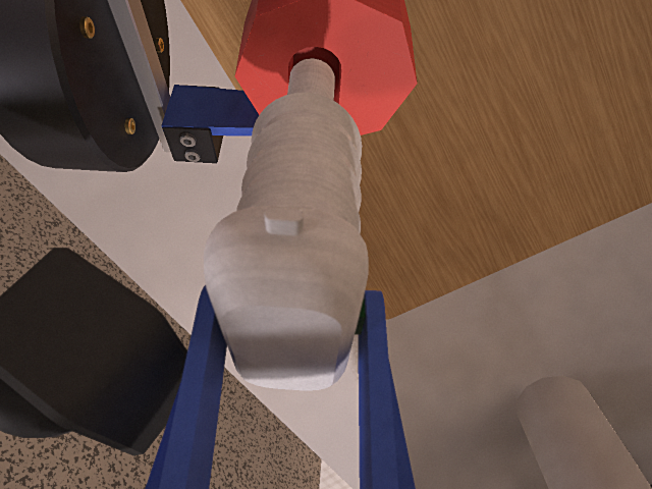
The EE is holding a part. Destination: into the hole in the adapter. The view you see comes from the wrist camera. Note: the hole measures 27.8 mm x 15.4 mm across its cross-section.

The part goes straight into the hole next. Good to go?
No. Tilt the part's tail end 2 deg farther from the camera, pivoting on its tip. Shift the part 5.9 mm farther from the camera. Then push it straight in.
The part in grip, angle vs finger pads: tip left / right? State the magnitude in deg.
right, 2 deg
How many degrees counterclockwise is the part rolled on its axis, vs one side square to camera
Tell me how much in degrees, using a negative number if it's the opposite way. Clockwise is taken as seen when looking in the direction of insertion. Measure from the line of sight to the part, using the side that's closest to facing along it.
4
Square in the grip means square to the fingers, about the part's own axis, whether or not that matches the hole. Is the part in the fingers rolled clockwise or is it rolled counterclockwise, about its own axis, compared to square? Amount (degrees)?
0 deg
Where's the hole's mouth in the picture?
(314, 88)
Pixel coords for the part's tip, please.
(312, 96)
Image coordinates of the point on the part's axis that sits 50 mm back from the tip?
(296, 245)
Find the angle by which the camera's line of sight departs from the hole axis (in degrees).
40 deg
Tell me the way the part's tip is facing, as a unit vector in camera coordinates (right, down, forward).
[0.07, -0.84, 0.54]
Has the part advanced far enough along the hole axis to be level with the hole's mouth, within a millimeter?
no
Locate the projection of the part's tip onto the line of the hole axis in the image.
(313, 112)
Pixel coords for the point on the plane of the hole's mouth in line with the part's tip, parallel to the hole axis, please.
(313, 71)
